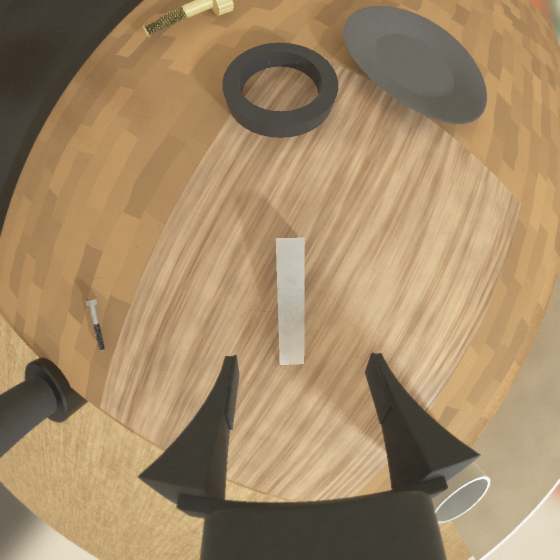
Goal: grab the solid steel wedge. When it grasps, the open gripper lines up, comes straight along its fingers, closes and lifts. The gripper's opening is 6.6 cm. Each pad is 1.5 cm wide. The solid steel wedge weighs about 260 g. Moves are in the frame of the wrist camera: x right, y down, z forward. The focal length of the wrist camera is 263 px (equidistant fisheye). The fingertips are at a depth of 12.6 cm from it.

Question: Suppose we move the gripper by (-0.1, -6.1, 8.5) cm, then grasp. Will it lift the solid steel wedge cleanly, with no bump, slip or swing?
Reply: Yes.

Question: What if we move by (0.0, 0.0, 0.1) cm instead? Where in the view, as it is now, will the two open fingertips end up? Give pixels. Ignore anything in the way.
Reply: (238, 364) and (367, 362)

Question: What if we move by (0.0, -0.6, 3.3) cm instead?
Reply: (246, 339) and (351, 338)

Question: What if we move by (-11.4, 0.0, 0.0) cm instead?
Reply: (68, 346) and (153, 359)
